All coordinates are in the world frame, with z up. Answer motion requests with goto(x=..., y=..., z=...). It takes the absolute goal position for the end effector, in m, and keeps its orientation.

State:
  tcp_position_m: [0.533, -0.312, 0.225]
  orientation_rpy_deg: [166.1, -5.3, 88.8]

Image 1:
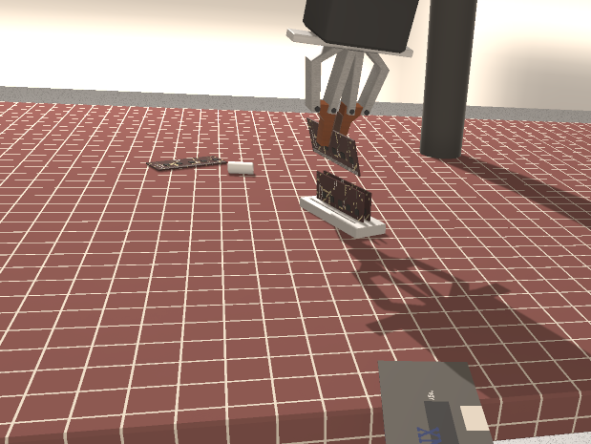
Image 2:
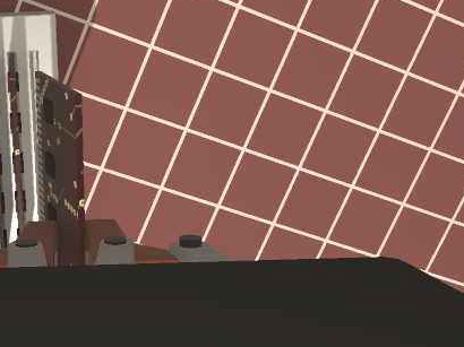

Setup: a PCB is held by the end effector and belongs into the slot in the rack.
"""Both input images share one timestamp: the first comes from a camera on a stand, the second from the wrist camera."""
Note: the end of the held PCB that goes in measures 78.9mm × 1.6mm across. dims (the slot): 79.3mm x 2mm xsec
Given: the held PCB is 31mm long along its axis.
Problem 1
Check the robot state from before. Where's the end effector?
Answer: [0.533, -0.312, 0.225]
